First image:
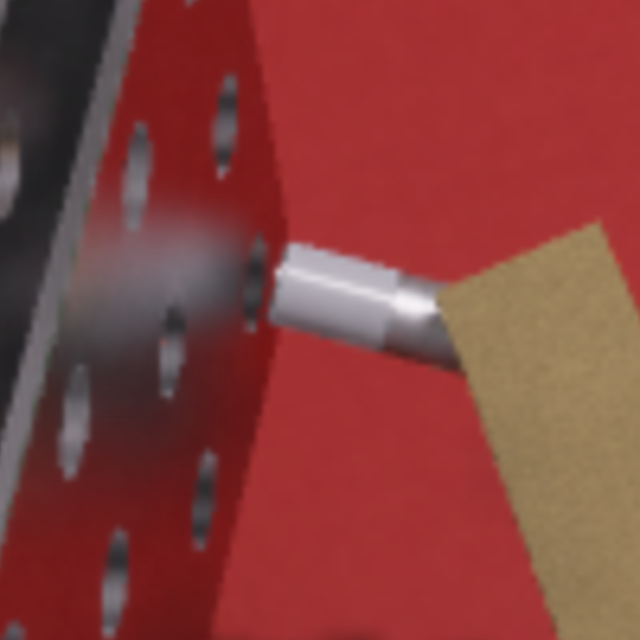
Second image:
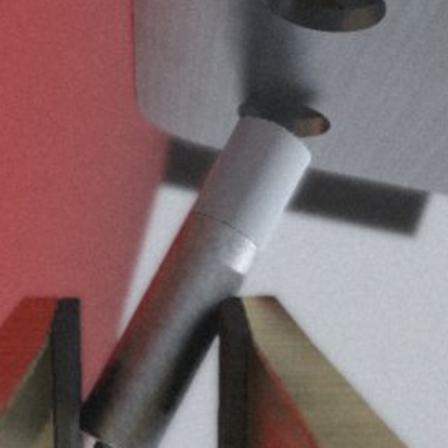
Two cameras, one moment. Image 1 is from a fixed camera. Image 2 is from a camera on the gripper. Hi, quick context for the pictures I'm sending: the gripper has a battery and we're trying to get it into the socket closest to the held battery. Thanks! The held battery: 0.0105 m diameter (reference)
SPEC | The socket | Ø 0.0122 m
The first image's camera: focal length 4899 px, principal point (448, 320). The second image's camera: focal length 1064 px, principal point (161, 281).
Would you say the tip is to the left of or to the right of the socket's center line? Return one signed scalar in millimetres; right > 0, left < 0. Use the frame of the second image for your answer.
-0.5
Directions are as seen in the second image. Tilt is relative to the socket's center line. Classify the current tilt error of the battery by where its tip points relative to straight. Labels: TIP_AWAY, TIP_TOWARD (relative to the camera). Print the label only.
TIP_AWAY
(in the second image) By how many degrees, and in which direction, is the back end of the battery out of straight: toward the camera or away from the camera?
2°, toward the camera
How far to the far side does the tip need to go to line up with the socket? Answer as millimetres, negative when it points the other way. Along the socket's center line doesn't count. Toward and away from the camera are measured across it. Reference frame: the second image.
-0.8
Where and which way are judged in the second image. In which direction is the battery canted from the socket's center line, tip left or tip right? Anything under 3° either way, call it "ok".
right
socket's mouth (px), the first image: (254, 282)
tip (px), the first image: (276, 281)
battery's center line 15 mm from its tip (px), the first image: (393, 313)
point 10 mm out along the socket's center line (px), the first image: (334, 290)
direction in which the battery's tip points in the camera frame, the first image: [-0.96, -0.26, -0.07]
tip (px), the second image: (274, 138)
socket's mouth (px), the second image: (283, 118)
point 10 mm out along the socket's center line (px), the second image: (268, 193)
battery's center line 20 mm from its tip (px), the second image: (202, 273)
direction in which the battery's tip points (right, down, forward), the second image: [0.47, -0.86, 0.19]
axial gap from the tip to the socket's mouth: 2.5 mm
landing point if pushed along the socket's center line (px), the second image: (278, 120)
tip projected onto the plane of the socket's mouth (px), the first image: (256, 279)
